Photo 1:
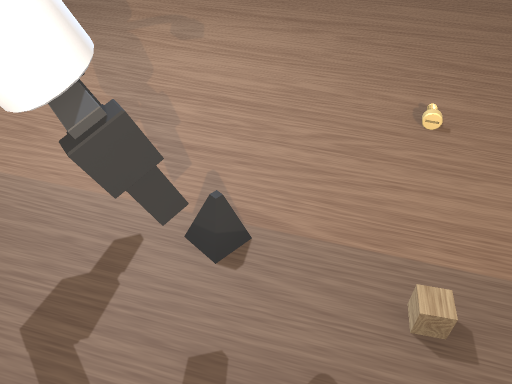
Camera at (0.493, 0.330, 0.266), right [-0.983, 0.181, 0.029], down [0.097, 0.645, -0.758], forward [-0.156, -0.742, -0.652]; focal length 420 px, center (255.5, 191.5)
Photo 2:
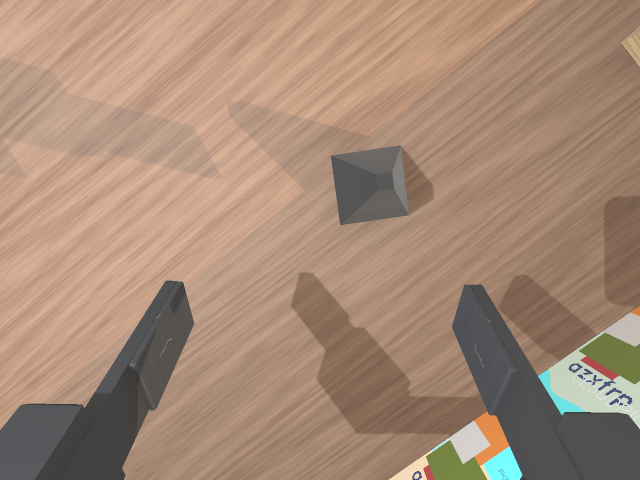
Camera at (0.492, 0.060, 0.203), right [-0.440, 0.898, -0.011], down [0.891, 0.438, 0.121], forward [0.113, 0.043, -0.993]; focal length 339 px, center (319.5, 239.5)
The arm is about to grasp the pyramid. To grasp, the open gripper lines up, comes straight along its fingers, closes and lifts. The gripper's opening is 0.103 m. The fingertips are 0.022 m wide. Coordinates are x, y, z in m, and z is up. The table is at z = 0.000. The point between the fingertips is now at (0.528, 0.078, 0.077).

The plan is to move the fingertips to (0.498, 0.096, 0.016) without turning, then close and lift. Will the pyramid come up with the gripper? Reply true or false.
false

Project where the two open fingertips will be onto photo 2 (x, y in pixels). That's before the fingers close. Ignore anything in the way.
(283, 236) and (468, 238)

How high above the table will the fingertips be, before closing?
0.016 m

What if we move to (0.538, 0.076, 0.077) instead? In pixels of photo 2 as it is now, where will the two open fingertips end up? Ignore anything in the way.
(177, 322) and (442, 326)

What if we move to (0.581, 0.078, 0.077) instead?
(137, 417) and (392, 421)

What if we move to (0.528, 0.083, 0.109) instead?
(162, 343) and (515, 348)

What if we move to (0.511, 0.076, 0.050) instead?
(223, 250) and (448, 252)

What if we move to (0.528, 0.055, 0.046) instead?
(171, 262) and (389, 264)

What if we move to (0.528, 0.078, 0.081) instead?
(186, 304) and (461, 308)

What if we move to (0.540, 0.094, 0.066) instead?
(224, 335) and (467, 339)
